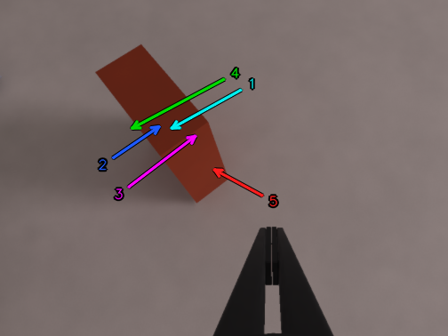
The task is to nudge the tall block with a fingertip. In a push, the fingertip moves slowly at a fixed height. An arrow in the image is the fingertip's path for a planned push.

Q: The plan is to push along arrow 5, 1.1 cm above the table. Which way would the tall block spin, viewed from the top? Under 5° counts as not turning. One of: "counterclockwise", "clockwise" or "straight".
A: straight
